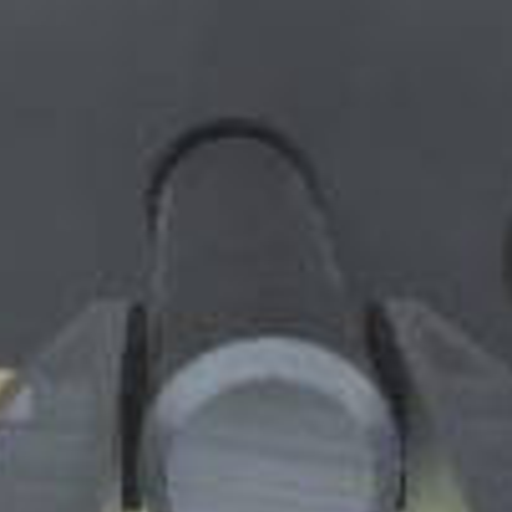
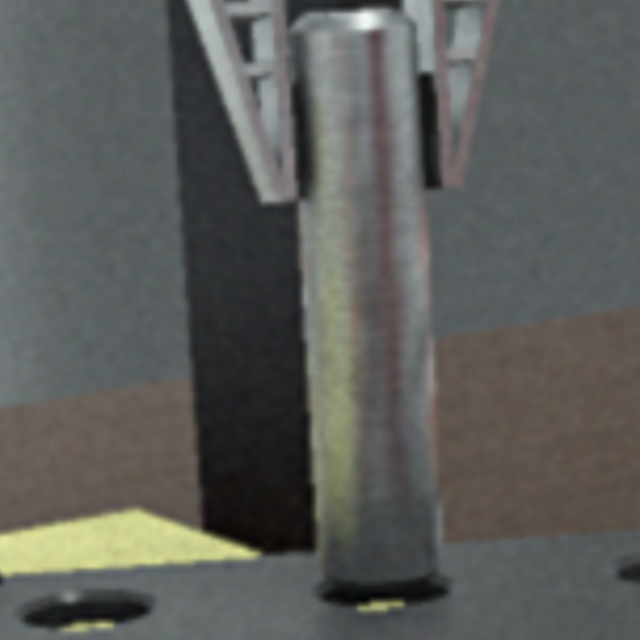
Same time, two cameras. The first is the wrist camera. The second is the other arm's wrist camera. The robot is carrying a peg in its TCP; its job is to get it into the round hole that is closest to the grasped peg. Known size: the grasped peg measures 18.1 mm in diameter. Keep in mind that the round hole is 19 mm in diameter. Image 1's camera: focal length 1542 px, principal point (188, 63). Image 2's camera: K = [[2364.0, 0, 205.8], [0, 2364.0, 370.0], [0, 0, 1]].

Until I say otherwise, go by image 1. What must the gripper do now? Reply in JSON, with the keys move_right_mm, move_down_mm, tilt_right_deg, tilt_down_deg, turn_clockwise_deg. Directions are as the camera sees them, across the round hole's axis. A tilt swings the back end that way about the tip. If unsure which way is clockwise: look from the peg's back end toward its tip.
{"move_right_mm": -0.2, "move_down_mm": -0.1, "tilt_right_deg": 0, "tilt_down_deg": 0, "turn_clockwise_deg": 0}
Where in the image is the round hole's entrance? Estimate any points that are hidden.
(232, 205)
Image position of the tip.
(234, 208)
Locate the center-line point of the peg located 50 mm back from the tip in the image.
(251, 334)
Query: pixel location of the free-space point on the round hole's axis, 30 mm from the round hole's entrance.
(241, 271)
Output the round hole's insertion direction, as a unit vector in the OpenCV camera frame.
[0.00, -0.13, 0.99]
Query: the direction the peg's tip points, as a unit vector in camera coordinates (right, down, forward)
[0.00, -0.13, 0.99]
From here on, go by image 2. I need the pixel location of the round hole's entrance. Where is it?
(384, 587)
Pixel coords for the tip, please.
(382, 579)
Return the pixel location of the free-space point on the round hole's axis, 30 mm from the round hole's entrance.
(373, 386)
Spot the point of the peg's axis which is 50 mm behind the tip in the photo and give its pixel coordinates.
(363, 239)
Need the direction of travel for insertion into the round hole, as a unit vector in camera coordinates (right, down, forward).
[0.07, 0.98, 0.17]
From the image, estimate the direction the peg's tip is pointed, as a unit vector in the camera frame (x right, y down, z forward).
[0.06, 0.98, 0.17]
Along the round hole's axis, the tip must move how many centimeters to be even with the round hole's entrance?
0.1 cm
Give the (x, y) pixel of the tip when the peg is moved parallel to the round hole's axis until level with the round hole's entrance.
(382, 587)
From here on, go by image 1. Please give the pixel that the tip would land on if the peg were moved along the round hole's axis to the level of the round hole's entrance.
(234, 206)
